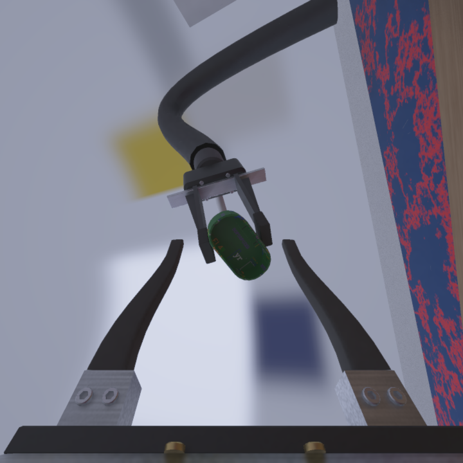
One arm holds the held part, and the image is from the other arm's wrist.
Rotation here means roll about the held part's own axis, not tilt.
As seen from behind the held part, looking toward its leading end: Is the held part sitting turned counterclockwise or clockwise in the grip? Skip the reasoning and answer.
Clockwise
